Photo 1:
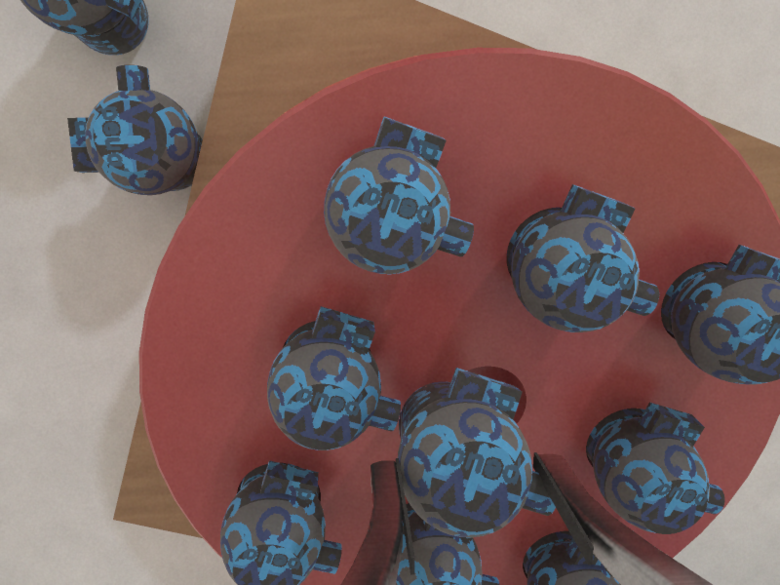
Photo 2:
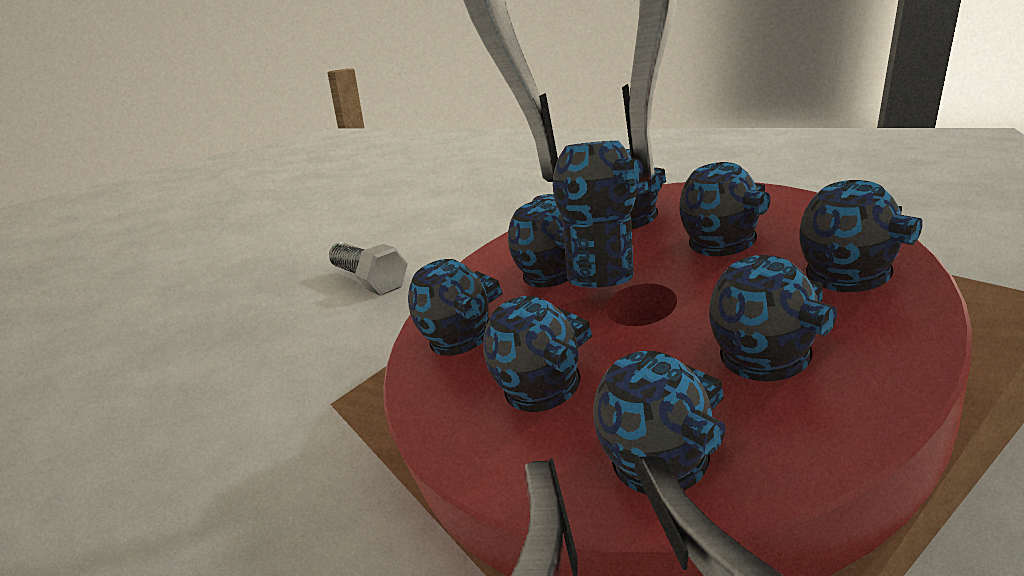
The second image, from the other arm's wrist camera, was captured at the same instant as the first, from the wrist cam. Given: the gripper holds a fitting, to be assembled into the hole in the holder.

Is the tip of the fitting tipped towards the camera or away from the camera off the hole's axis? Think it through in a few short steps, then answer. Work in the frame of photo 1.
If it were straight, the fitting would be seen about 35° from end-on
It's seen about 17° from end-on
Its rear end leans 35 - 17 = 18° towards the camera, so its tip points away from the camera
Answer: away
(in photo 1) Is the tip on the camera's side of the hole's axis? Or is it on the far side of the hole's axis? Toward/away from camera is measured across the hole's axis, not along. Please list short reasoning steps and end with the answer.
Photo 1: tip at [441, 423], hole at [483, 404]
Photo 2: tip at [600, 278], hole at [640, 303]
Let g be the gap along the axis, d the offset away from photo 1's camera, and s the offset to the right in photo 1
s ≈ -15.5 mm
In photo 1 it looks 0.7 mm out along the axis: 0.56 g + 0.82 d + 0.05 s = 0.7
In photo 2 it looks 13.6 mm out along the axis: 0.81 g - 0.58 d - 0.09 s = 13.6
Solving: g = 11.0 mm, d = -5.7 mm
Answer: camera's side
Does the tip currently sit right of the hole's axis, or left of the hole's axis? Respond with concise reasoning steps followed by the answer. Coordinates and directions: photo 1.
Tip at [441, 423], hole at [483, 404]
Gap along the axis ≈ 11.0 mm
Pushed straight in, it lands at [436, 405]
Its miss has a component of 45.3 px left
Scale that way ≈ 2.93 px/mm
Offset = 45.3 / 2.93 = 15.5 mm
Answer: left
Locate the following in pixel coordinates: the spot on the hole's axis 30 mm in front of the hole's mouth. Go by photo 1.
[506, 458]
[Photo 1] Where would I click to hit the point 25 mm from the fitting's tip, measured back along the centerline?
[454, 446]
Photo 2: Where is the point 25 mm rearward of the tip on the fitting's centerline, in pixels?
[596, 220]
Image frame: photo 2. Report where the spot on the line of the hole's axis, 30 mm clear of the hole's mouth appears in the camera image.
[628, 242]
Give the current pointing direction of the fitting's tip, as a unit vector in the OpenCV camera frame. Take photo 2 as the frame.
[0.10, 0.96, 0.28]
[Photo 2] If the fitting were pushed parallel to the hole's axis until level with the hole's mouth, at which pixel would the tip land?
[605, 299]
